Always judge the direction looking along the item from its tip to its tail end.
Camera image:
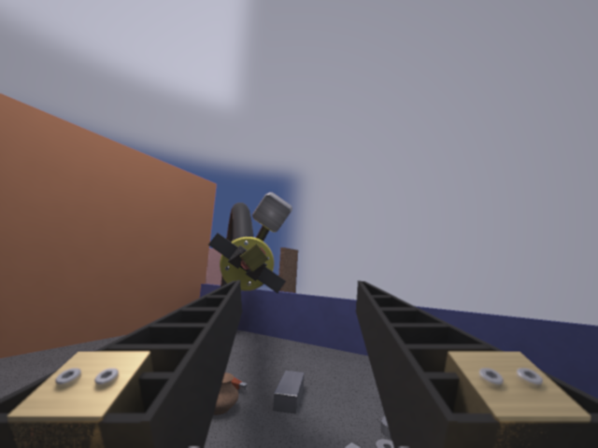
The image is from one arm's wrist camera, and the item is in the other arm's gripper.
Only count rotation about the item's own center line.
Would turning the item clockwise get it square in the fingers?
no
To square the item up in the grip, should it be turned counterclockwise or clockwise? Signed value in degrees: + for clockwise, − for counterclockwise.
-16
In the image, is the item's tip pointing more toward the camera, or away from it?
toward
